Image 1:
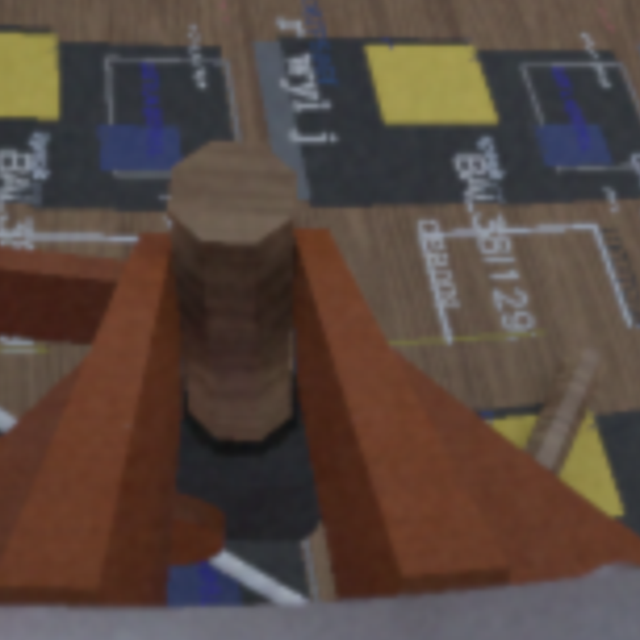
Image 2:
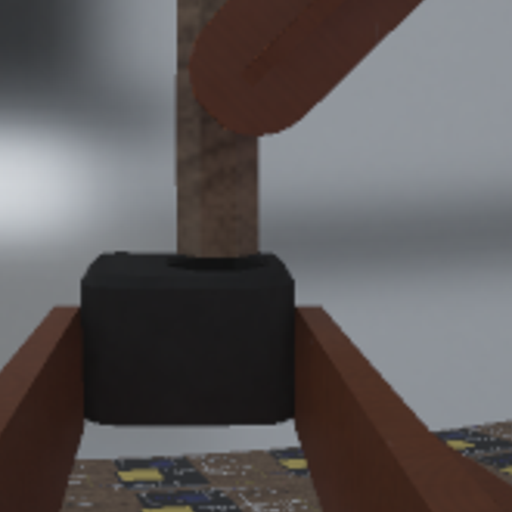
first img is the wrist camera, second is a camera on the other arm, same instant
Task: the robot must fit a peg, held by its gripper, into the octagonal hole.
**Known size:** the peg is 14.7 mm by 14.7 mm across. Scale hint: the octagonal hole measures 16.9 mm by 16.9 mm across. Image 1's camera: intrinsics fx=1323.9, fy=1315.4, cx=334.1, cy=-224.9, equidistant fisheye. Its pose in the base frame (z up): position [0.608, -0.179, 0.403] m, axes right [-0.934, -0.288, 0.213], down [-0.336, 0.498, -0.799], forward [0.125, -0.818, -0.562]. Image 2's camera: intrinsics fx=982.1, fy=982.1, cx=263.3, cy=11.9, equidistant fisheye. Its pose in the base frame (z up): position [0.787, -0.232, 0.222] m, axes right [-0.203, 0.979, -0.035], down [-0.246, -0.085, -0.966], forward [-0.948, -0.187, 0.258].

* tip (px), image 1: [240, 396]
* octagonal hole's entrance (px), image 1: [241, 402]
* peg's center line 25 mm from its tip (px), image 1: [237, 314]
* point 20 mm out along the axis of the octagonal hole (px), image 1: [238, 339]
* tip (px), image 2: [217, 250]
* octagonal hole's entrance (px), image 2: [217, 262]
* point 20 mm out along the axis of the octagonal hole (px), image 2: [217, 152]
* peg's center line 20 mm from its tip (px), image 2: [216, 141]
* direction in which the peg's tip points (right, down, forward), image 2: [0.00, 1.00, -0.09]
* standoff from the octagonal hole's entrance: 2.1 mm
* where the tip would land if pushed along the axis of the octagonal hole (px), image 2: [217, 262]
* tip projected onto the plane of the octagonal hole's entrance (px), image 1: [241, 402]

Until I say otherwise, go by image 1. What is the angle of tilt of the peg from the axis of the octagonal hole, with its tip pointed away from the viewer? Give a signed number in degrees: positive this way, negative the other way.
0
